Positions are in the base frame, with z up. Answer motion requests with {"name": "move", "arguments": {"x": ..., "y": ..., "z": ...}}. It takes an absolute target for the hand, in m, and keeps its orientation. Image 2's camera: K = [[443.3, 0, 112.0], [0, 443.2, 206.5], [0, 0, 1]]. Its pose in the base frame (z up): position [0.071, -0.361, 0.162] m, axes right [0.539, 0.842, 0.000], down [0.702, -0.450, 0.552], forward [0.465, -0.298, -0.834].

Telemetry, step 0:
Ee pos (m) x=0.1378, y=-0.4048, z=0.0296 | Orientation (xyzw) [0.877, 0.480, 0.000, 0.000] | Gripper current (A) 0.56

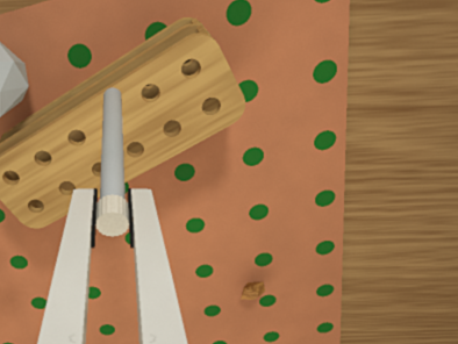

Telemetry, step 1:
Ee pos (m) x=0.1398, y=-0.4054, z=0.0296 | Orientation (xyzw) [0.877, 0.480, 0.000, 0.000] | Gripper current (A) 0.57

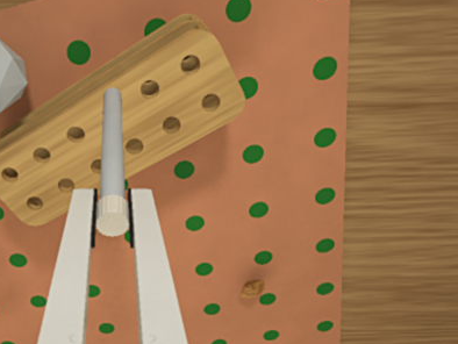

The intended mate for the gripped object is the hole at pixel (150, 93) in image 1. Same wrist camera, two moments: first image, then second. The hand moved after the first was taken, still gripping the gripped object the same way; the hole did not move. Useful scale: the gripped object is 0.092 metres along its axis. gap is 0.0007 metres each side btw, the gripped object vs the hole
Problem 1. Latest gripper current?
0.57 A
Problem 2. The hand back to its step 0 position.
{"name": "move", "arguments": {"x": 0.1378, "y": -0.4048, "z": 0.0296}}
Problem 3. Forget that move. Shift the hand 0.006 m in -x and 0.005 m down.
{"name": "move", "arguments": {"x": 0.1338, "y": -0.4054, "z": 0.0246}}
